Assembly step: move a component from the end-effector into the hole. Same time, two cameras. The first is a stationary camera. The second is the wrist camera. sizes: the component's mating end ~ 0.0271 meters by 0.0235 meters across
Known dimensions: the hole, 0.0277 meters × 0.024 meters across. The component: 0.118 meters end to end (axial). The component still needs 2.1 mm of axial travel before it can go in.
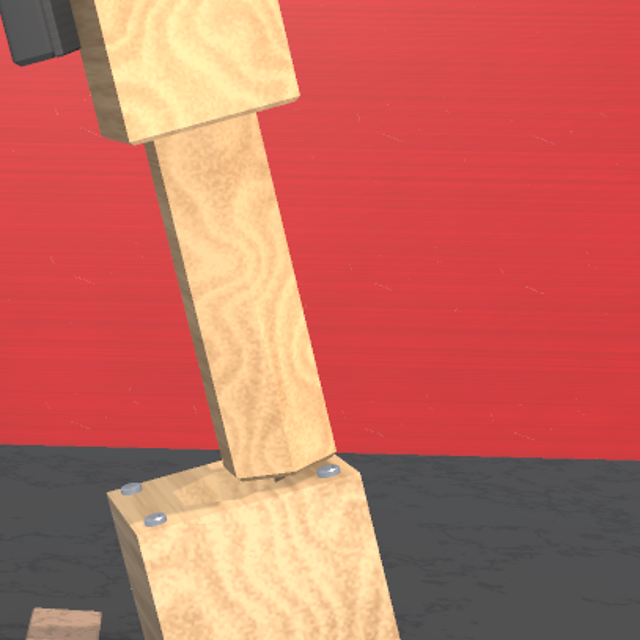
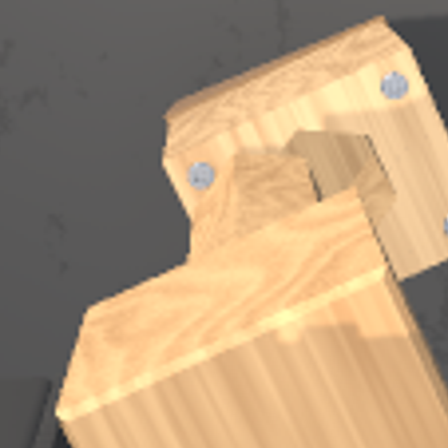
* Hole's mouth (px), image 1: (228, 484)
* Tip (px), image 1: (280, 463)
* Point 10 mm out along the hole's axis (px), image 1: (218, 444)
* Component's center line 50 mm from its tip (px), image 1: (229, 256)
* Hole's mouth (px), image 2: (326, 192)
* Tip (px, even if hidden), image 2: (264, 213)
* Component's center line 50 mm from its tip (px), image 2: (273, 295)
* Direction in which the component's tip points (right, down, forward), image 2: [-0.03, -0.23, 0.97]
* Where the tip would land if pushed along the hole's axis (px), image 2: (263, 210)
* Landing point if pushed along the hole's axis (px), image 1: (282, 472)

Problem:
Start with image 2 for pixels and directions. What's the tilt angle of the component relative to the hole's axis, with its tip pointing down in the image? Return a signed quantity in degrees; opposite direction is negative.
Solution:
0

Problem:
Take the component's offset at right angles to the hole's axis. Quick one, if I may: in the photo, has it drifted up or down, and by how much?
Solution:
Down, 3.5 mm

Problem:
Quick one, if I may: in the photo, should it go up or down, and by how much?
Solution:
Up, 3.5 mm

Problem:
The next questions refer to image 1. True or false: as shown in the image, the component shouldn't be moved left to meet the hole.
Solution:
False
